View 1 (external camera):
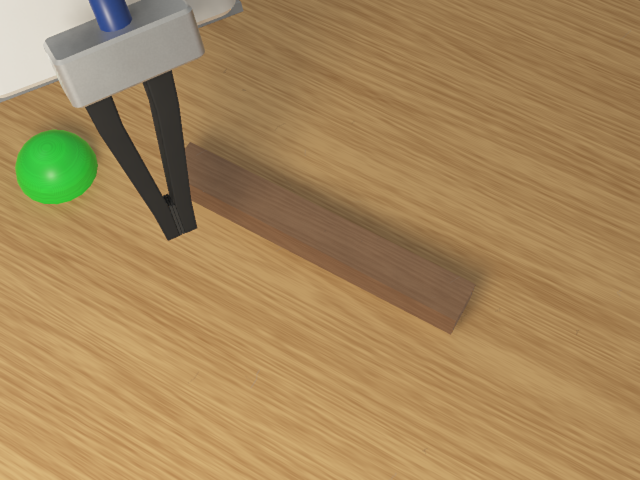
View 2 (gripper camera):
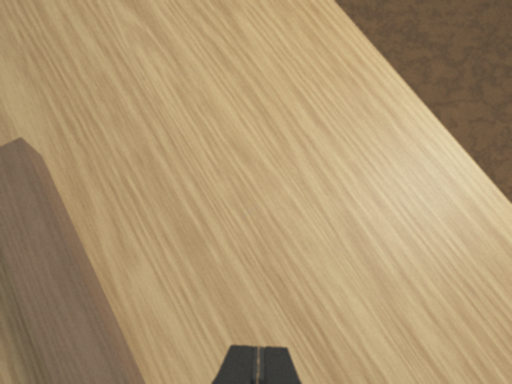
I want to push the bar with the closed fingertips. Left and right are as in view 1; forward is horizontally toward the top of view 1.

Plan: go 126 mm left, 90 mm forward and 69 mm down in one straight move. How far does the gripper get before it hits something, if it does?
About 124 mm
